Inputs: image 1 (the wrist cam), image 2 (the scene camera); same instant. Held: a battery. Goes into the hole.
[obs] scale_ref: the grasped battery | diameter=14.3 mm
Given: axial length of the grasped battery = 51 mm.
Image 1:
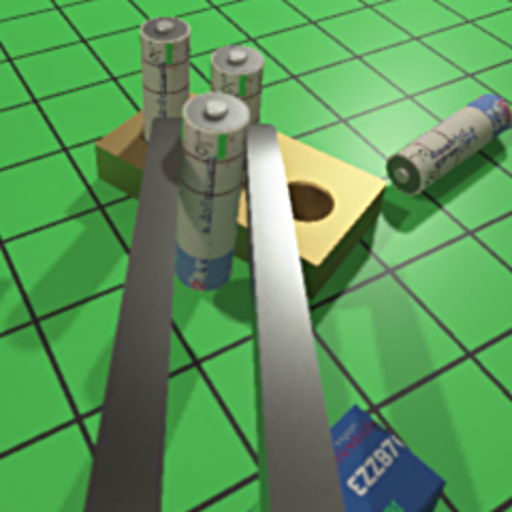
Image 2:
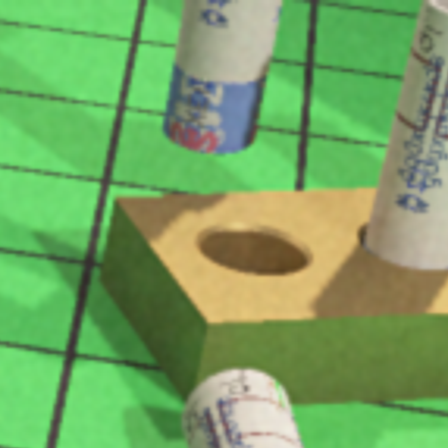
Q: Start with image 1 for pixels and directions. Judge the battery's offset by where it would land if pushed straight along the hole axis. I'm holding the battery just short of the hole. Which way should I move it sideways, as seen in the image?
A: Right.

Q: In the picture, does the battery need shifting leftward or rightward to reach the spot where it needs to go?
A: It needs shifting rightward.

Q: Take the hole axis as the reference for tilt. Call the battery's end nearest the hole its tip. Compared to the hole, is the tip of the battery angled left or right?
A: Left.

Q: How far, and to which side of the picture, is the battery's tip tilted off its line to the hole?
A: 2° to the left

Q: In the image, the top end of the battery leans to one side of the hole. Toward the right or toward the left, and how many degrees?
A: Toward the right, 2°

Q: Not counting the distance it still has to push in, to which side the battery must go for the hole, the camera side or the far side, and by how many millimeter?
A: To the far side, 29 mm.

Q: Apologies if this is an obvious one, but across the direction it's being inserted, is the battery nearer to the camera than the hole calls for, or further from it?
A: nearer

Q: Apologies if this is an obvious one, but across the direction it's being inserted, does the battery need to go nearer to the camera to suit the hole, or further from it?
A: further
